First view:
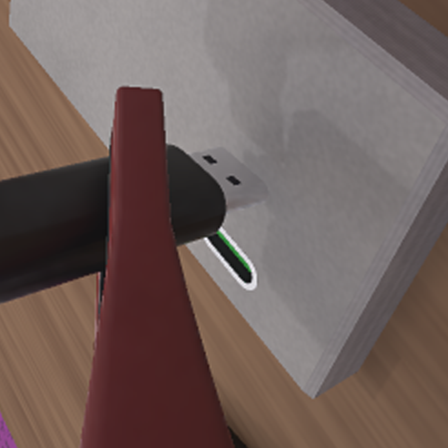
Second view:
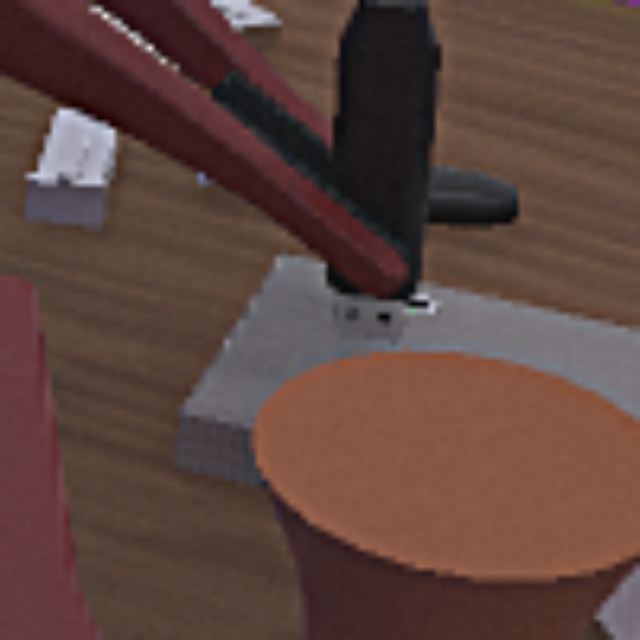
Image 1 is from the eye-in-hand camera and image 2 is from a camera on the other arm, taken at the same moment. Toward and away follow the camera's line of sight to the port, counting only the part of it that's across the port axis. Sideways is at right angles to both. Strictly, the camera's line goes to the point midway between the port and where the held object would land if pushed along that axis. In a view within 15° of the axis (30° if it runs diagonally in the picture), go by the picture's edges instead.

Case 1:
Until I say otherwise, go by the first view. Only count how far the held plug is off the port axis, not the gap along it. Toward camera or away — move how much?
13.1 mm away from the camera.

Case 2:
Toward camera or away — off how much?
13.1 mm toward the camera.

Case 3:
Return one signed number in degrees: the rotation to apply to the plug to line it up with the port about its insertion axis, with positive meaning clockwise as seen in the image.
7

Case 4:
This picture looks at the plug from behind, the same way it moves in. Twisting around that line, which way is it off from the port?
Counterclockwise.

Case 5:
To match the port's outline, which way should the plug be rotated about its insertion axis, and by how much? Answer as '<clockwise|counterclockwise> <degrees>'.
clockwise 7

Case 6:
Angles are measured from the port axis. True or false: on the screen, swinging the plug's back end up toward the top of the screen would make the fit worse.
True

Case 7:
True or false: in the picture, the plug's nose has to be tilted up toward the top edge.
True

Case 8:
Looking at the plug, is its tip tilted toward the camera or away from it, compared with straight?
away

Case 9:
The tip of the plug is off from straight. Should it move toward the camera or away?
toward

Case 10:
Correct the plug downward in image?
Yes

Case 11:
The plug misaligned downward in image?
No

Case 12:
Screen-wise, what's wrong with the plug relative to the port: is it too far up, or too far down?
It's too far up on the screen.
